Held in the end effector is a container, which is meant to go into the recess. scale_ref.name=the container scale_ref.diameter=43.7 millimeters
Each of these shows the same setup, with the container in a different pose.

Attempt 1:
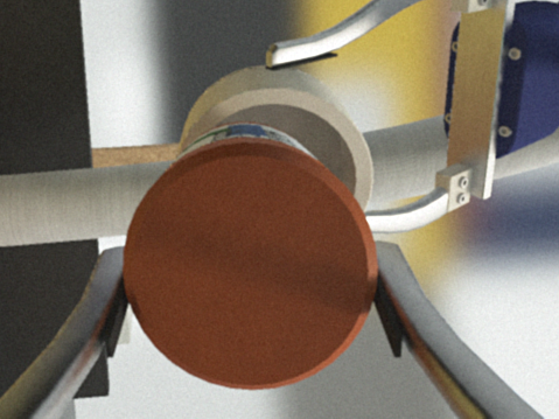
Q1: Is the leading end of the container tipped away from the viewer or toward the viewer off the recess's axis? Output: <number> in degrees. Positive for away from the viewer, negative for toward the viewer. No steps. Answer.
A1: 15

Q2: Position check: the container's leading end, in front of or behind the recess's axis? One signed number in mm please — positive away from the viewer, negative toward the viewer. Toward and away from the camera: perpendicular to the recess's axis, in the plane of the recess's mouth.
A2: 0

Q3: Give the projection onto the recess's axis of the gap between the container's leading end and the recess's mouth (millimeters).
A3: 8 mm

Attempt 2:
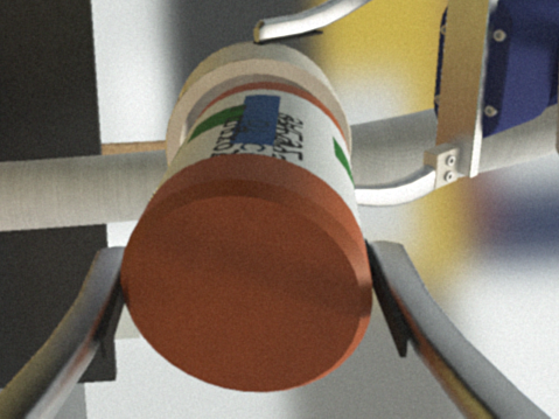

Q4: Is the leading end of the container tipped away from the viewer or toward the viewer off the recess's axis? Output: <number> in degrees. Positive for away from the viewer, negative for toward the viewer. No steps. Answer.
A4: 0

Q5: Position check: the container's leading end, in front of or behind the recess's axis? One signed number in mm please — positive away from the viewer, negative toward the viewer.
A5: -6

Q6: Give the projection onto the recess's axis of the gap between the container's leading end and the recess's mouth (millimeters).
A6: 21 mm

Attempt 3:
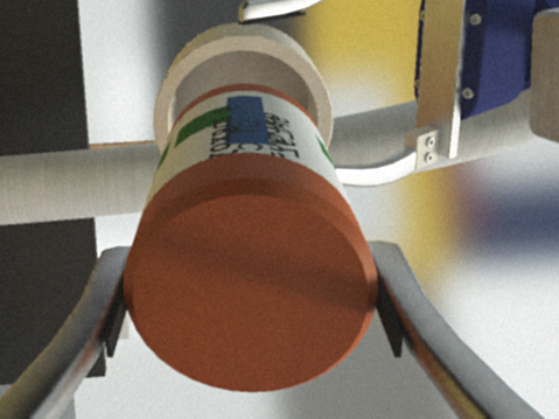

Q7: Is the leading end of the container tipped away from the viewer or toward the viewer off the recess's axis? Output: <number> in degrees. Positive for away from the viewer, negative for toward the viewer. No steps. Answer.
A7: 0

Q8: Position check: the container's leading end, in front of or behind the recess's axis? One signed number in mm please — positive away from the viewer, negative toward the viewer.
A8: 0

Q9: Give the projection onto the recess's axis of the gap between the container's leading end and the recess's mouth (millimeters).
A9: 29 mm

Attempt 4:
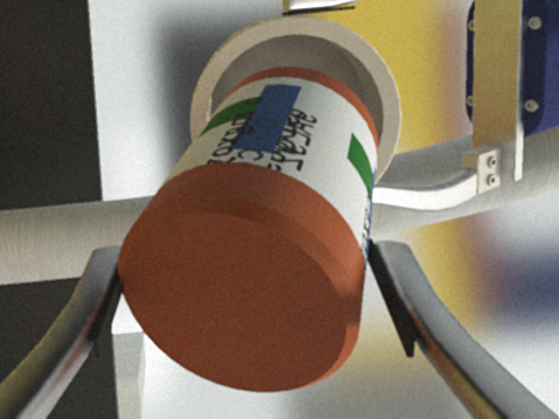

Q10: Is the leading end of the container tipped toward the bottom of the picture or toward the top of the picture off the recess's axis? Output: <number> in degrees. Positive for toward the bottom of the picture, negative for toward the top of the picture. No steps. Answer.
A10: -14

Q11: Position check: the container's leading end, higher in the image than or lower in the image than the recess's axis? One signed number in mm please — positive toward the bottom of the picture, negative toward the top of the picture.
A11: 3

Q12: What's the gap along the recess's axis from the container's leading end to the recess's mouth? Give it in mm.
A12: Can't tell exactly from nearly end-on: about 0 to 16 mm. A look from the side would help.

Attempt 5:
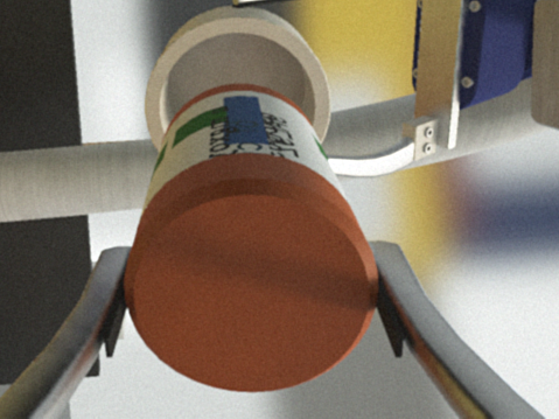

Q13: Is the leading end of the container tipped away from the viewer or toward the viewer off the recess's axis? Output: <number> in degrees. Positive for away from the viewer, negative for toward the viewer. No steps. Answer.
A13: 0

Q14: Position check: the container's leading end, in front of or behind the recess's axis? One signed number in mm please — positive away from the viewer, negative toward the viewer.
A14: 6

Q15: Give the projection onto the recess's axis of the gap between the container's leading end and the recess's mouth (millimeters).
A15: 24 mm

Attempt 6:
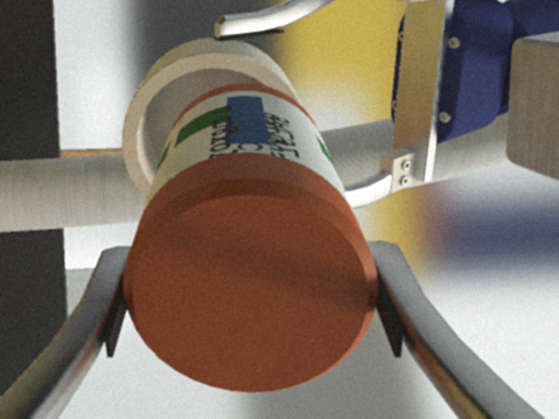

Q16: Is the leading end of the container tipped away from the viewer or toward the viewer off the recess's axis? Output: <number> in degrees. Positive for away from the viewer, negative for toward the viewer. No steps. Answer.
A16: -1

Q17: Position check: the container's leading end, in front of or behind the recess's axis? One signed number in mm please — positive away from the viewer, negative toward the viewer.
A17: -3

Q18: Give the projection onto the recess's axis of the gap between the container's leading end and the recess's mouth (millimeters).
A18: 18 mm

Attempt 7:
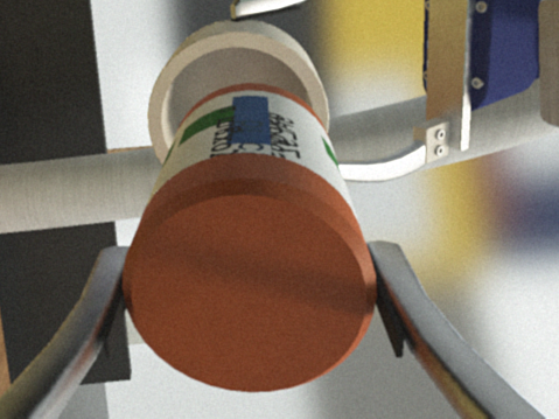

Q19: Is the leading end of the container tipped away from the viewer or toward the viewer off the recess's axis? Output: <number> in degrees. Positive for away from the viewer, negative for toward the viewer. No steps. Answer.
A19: 0

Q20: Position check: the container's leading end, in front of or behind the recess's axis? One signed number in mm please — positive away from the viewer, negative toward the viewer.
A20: 1

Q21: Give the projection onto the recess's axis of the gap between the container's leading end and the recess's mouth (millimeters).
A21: 27 mm
